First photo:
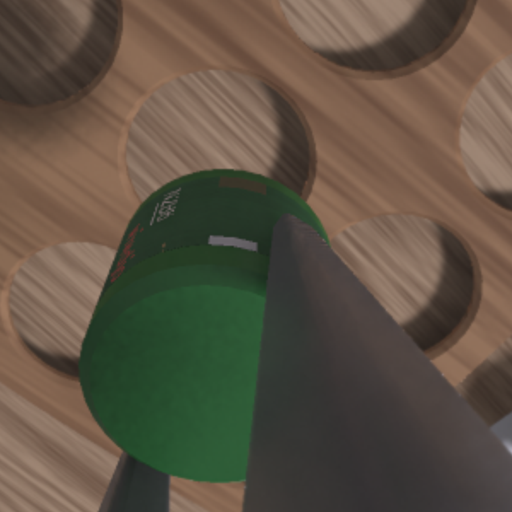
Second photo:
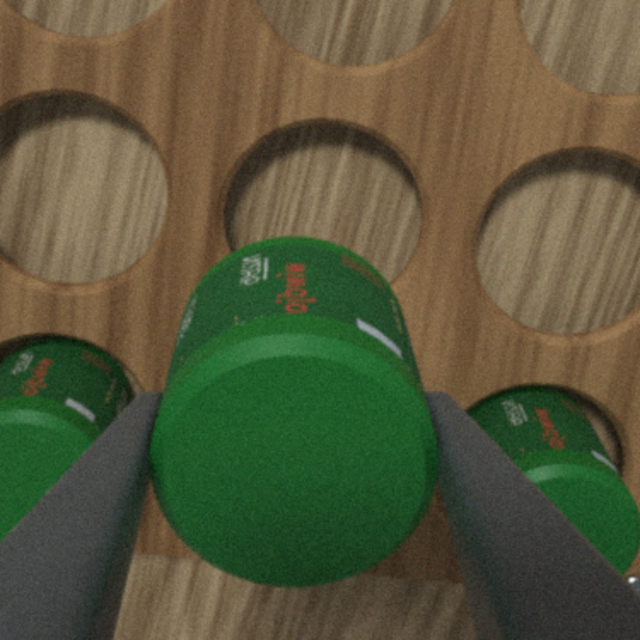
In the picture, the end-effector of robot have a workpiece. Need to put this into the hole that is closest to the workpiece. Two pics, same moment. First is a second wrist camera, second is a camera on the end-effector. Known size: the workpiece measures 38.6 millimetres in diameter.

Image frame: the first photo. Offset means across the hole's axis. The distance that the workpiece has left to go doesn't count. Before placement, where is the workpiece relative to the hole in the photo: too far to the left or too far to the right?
It's too far to the right.
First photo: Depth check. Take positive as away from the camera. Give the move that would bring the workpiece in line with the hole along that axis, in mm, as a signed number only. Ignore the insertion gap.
+5.8
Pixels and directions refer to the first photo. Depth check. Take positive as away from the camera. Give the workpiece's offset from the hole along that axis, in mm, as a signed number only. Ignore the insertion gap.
-5.8
